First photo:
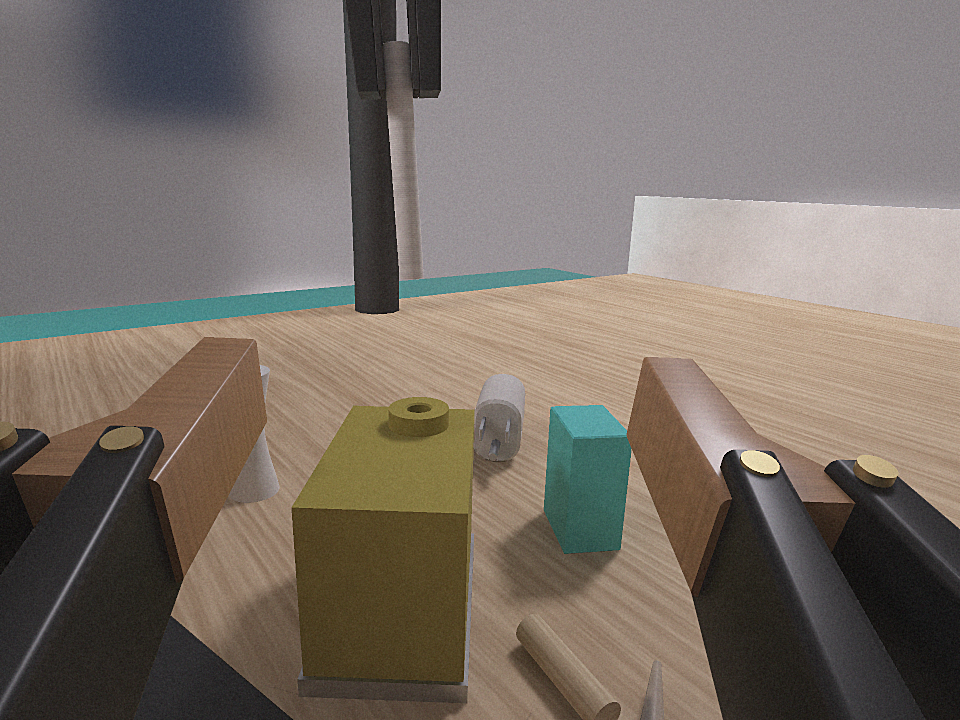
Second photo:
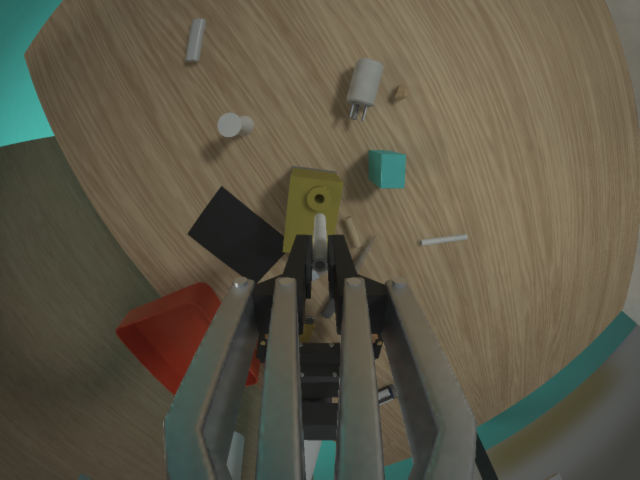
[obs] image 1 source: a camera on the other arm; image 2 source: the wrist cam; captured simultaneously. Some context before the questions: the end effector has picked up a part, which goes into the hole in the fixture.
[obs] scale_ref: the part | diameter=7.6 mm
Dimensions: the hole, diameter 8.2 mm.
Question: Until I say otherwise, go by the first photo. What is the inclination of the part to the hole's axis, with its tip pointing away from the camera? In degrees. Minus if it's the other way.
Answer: 0

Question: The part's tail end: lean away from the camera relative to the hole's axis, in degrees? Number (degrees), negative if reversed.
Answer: 0

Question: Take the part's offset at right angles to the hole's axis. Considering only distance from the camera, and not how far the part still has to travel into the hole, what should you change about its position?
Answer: Move it farther from the camera

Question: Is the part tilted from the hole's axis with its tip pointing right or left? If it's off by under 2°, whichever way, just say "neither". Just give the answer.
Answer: right

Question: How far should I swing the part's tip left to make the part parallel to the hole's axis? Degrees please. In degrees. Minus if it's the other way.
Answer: 4
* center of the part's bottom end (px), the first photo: (411, 277)
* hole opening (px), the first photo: (418, 407)
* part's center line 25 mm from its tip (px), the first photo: (406, 195)
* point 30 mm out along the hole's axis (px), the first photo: (418, 321)
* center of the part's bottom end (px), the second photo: (319, 218)
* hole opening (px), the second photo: (319, 199)
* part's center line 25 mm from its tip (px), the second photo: (319, 232)
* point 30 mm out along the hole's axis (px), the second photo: (321, 209)
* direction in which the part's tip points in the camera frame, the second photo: [0.00, -0.39, 0.92]
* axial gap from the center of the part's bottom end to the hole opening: 44.8 mm
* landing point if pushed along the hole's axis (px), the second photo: (316, 201)
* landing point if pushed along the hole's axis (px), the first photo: (412, 410)

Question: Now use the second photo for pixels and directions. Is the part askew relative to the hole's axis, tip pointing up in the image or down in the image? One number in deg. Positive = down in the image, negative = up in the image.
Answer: 0
